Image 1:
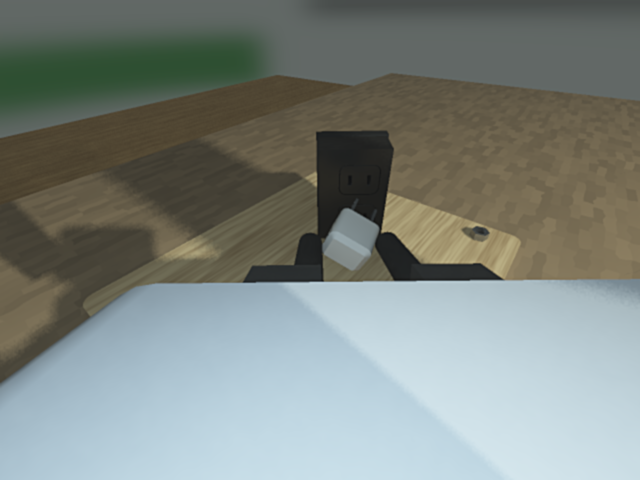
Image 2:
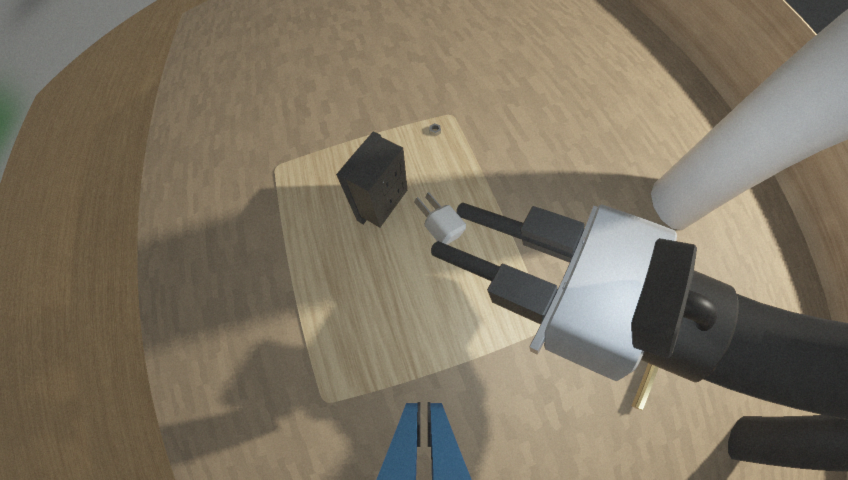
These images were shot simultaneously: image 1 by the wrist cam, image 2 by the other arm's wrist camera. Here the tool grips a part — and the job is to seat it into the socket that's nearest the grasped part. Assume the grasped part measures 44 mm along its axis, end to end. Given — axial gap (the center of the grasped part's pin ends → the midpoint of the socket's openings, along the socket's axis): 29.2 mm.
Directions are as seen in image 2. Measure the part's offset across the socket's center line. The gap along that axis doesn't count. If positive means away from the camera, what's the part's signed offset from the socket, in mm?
+2.7 mm

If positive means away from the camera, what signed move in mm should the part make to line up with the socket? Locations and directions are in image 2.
-2.7 mm

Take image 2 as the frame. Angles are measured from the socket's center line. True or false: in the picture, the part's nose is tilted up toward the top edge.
True

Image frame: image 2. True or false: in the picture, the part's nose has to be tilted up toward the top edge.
False

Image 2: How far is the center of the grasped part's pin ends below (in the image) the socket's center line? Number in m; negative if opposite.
0.0011

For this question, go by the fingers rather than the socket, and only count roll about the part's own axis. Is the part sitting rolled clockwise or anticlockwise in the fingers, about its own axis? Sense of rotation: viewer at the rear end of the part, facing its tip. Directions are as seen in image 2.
clockwise

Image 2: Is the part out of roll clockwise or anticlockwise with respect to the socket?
clockwise

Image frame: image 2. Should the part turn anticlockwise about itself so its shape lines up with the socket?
yes

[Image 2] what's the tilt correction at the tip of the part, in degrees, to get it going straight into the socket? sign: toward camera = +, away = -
+7°

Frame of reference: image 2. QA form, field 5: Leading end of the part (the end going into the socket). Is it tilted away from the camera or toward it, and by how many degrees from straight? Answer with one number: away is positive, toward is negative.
7°

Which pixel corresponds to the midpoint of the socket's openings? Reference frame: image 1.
(359, 180)

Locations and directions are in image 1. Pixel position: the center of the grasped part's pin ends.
(364, 207)

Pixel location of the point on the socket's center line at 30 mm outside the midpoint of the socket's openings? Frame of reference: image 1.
(365, 204)

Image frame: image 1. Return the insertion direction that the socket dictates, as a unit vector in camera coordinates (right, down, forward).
[0.00, -0.63, 0.78]

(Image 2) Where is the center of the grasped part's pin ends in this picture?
(421, 196)

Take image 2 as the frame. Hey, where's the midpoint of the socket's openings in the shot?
(391, 179)

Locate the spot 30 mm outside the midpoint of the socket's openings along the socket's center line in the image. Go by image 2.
(422, 195)

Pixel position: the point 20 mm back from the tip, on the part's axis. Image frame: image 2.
(436, 214)

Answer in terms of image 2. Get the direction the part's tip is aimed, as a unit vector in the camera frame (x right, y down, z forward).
[-0.61, -0.75, 0.25]

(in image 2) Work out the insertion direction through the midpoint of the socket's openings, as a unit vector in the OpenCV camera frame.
[-0.85, -0.49, 0.19]

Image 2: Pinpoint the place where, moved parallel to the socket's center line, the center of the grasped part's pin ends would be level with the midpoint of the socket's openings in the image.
(392, 181)

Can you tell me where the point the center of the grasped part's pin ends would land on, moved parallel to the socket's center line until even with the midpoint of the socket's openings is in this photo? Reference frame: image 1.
(359, 184)
